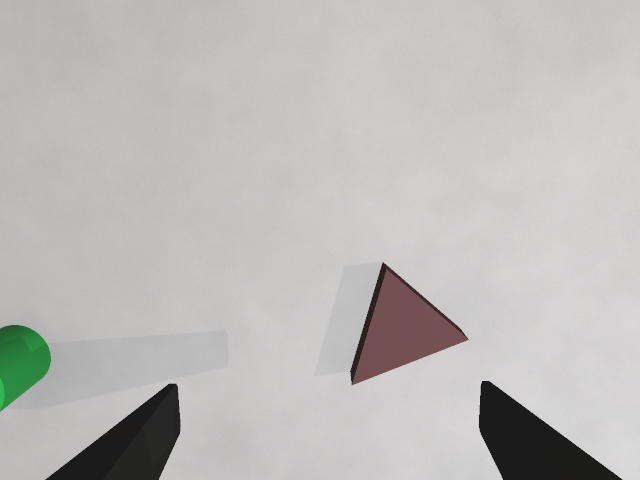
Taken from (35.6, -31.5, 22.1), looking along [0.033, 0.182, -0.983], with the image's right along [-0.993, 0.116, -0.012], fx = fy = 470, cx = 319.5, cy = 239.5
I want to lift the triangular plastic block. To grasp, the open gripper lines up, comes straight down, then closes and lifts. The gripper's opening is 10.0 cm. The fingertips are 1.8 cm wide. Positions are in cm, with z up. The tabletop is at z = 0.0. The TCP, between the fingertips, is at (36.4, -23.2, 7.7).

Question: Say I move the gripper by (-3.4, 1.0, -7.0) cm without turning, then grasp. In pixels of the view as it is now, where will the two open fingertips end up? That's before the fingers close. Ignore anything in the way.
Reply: (296, 341) and (504, 339)

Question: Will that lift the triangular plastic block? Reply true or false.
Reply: true

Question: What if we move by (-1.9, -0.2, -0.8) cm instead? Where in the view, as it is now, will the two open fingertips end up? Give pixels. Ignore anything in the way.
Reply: (238, 384) and (527, 381)

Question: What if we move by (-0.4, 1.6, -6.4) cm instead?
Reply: (235, 365) and (447, 363)
